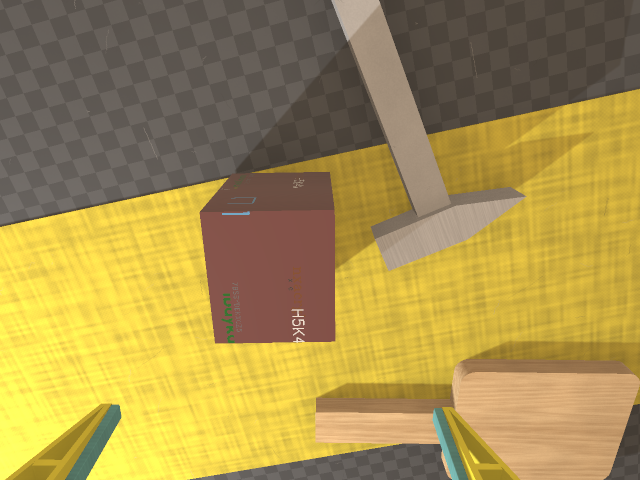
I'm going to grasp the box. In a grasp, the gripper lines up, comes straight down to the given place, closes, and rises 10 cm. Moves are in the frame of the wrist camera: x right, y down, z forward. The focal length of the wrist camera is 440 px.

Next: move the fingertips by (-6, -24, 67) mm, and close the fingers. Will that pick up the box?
No.

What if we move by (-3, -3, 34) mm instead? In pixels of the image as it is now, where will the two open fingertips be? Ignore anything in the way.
(158, 362) and (399, 365)

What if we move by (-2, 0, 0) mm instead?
(114, 410) and (425, 413)

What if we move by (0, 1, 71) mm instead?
(196, 348) and (390, 350)

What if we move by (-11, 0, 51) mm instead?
(153, 358) and (369, 360)
